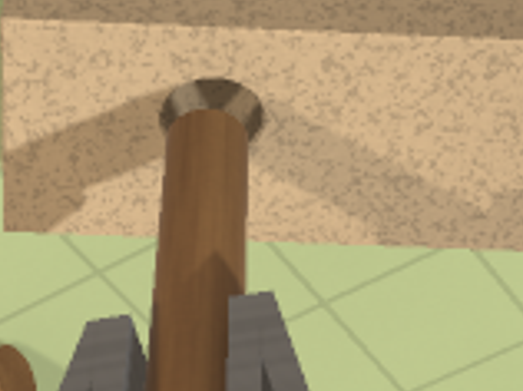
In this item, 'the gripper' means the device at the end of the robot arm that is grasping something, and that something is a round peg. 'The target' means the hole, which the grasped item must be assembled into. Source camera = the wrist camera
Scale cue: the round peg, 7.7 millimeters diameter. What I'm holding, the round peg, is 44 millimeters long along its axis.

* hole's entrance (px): (212, 119)
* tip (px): (207, 140)
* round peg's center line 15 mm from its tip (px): (200, 263)
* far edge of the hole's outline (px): (212, 156)
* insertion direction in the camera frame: [0.00, -0.49, 0.87]
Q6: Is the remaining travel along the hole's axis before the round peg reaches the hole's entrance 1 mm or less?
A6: no
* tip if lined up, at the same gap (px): (212, 154)
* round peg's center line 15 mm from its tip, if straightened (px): (208, 262)
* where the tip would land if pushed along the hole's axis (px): (207, 105)
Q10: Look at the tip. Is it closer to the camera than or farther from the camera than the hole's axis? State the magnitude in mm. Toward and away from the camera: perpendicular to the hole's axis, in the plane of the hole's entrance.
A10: 2 mm closer
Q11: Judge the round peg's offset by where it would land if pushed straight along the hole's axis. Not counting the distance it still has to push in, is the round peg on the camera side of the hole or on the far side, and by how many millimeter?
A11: On the camera side, 2 mm.
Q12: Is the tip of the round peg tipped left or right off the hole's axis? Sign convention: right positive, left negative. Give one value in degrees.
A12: +2
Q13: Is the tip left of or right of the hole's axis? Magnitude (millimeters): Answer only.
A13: 0 mm
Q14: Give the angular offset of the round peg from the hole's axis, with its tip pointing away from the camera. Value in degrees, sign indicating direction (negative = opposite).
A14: -1
